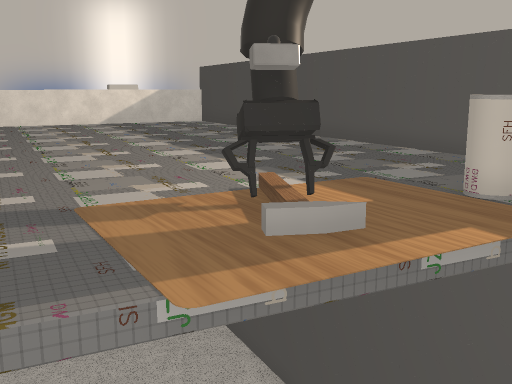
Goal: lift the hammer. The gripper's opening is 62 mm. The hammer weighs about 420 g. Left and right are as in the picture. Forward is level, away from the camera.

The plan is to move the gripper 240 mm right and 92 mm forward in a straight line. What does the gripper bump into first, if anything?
The hammer
